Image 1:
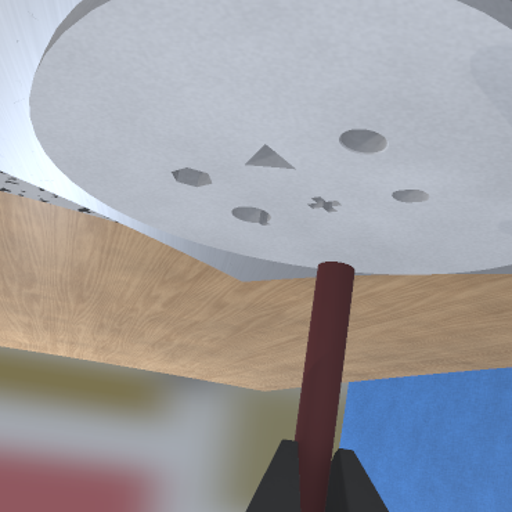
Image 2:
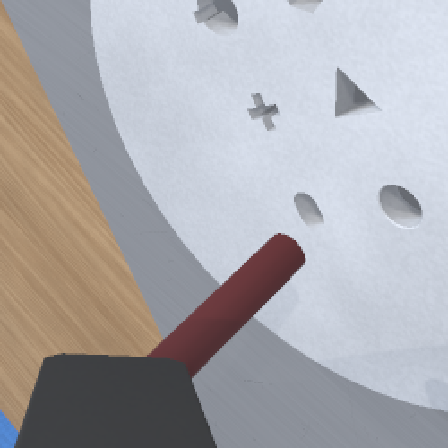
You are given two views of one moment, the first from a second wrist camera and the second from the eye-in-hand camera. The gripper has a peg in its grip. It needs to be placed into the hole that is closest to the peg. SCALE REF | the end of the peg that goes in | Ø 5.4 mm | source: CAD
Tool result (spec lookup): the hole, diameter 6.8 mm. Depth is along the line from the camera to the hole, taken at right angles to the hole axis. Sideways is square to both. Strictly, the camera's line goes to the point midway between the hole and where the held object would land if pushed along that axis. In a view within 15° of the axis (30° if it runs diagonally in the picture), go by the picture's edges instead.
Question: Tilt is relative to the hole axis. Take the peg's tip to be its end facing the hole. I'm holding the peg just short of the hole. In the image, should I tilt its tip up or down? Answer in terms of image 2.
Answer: Down
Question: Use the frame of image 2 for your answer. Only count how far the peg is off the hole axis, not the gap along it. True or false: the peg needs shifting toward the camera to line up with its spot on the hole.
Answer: True
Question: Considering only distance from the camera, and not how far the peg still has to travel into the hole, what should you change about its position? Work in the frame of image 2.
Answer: Move it closer to the camera
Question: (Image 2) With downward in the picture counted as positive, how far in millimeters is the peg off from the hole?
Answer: -6 mm
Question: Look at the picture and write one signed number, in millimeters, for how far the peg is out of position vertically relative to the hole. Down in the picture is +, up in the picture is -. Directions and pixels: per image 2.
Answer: -6 mm
